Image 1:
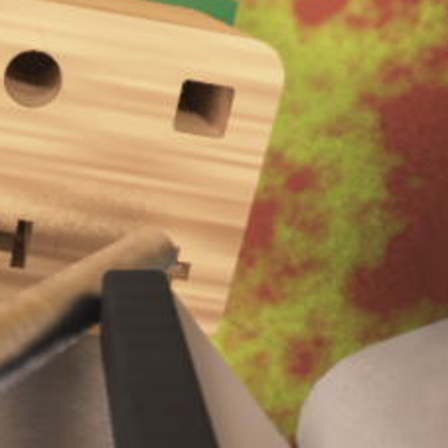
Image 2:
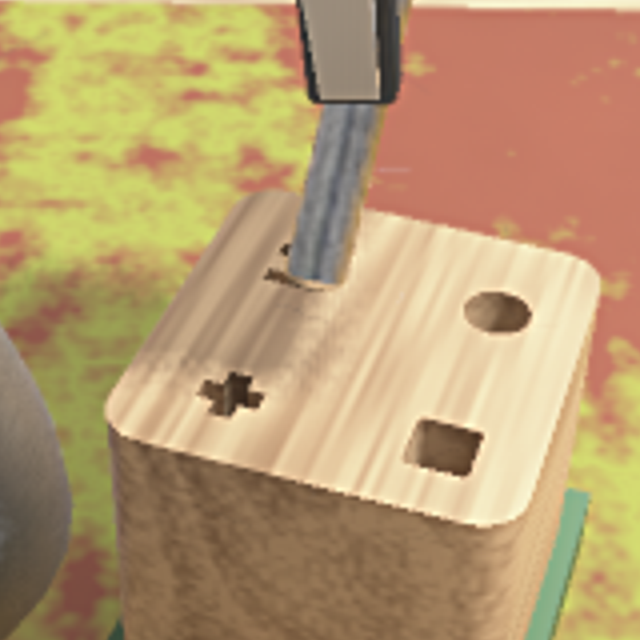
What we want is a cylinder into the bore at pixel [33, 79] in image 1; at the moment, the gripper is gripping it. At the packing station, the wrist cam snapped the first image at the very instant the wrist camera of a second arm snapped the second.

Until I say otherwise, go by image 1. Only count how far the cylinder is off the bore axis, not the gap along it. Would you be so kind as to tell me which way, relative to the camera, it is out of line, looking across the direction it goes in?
Away from the camera
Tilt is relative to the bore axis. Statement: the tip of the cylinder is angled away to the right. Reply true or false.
true
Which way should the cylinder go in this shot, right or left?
It should go left.
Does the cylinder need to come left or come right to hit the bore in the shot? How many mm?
Left, 9.1 mm
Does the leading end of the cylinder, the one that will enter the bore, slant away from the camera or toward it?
away
